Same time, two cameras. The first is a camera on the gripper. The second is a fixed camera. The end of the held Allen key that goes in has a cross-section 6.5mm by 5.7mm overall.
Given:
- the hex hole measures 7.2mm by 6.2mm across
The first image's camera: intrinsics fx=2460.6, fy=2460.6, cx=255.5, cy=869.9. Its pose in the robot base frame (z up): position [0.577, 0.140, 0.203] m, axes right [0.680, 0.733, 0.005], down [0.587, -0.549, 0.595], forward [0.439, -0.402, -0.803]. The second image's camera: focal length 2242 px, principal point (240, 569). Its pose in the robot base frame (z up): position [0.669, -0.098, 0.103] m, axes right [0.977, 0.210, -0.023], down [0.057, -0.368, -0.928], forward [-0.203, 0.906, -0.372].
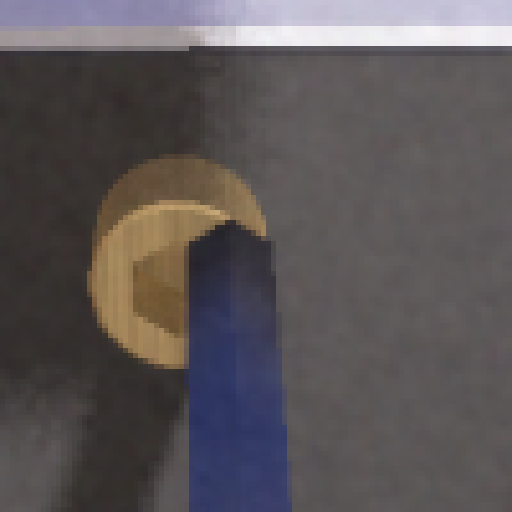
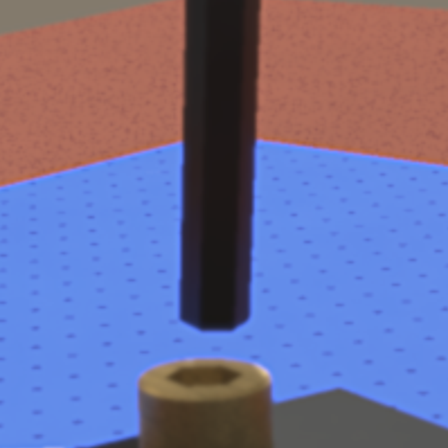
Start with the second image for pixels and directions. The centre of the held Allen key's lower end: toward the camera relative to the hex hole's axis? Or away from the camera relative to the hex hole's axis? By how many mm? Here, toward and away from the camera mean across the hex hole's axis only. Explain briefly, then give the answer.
The second image: tip at (214, 323), hex hole at (204, 375)
The first image: tip at (229, 262), hex hole at (178, 289)
Let g be the gap along the axis, d the offset away from the second image's camera, and s the offset to the right in the second image
s ≈ 1.1 mm
In the second image it looks 4.7 mm out along the axis: 0.96 g + 0.29 d = 4.7
In the first image it looks -1.9 mm out along the axis: 0.4 g - 0.8 d + 0.46 s = -1.9
Solving: g = 3.5 mm, d = 4.7 mm
Final answer: Away, 4.7 mm
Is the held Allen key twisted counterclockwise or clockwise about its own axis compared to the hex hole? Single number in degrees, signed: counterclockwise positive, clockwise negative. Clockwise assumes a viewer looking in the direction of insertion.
0
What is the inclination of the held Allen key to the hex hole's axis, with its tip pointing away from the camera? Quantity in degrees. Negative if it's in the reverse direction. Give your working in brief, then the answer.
If it were straight, the held Allen key would be seen about 74° from end-on
It's seen about 72° from end-on
Its tail end leans 74 - 72 = 2° toward the camera, so its tip points away from the camera
Final answer: +2
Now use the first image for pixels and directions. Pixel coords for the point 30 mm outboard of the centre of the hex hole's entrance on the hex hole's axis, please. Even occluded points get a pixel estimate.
(168, 496)
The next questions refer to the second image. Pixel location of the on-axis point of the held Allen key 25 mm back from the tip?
(221, 47)
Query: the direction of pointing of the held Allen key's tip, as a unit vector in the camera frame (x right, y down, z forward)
[-0.03, 0.91, 0.41]
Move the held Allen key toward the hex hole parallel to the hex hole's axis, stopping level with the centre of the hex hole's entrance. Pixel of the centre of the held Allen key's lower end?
(215, 360)
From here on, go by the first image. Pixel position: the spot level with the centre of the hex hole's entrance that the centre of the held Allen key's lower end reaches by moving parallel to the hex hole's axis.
(230, 241)
